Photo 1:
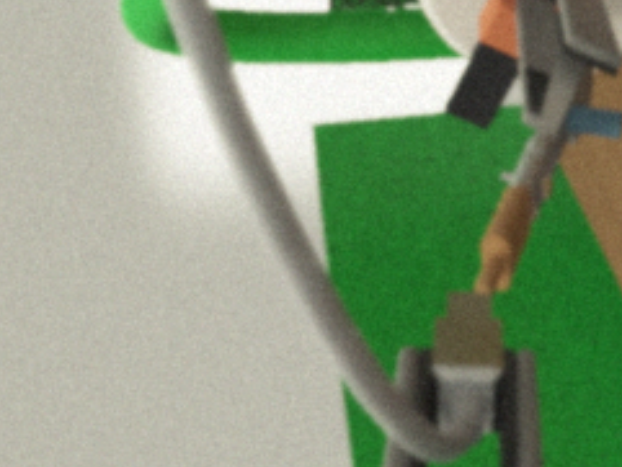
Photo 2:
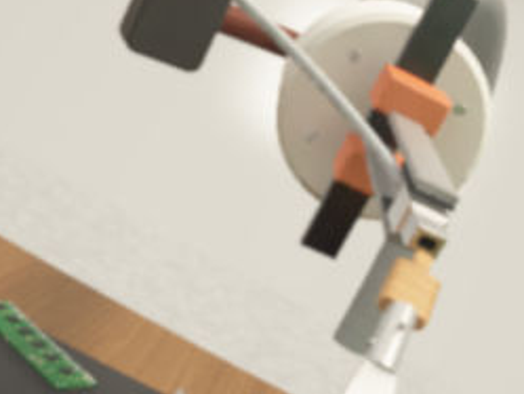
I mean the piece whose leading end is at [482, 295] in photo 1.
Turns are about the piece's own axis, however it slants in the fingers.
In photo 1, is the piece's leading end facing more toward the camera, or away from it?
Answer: Toward
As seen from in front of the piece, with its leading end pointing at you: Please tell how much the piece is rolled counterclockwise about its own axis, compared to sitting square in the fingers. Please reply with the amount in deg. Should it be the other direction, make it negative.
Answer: 25
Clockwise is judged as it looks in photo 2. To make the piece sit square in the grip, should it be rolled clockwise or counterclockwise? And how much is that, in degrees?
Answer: Counterclockwise, 25°
